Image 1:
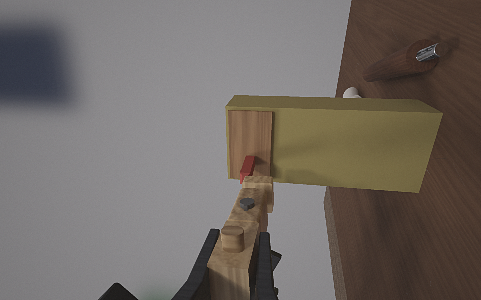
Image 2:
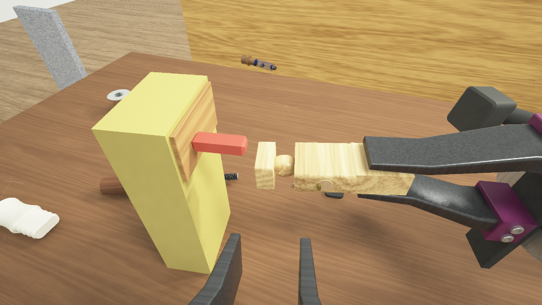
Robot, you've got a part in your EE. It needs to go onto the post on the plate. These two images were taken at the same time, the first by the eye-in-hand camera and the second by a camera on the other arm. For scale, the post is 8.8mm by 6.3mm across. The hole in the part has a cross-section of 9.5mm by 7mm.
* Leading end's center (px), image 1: (259, 190)
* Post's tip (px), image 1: (244, 180)
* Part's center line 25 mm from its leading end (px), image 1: (252, 213)
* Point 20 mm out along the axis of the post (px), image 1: (239, 197)
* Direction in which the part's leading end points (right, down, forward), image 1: [0.20, -0.34, 0.92]
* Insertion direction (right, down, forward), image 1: [0.16, -0.40, 0.90]
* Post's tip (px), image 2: (246, 146)
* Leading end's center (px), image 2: (257, 165)
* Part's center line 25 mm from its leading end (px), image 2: (305, 166)
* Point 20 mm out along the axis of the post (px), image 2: (284, 149)
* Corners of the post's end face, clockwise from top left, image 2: (247, 139), (247, 144), (245, 152), (244, 147)
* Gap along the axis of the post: 6.3 mm
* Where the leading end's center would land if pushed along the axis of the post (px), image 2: (246, 163)
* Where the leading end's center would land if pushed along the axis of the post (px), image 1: (260, 185)

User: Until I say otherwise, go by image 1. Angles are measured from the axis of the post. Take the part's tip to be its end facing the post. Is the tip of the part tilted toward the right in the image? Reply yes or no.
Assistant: yes

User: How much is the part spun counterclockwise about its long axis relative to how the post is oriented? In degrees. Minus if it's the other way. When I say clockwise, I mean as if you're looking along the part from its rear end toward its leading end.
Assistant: 4

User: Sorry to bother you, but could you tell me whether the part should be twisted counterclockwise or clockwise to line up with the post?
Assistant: Clockwise

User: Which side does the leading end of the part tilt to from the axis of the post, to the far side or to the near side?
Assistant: Far side

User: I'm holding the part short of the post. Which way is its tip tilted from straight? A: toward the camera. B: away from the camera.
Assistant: B

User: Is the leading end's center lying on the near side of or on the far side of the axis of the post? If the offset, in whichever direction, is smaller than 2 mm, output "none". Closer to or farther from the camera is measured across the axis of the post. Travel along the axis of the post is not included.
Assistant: none
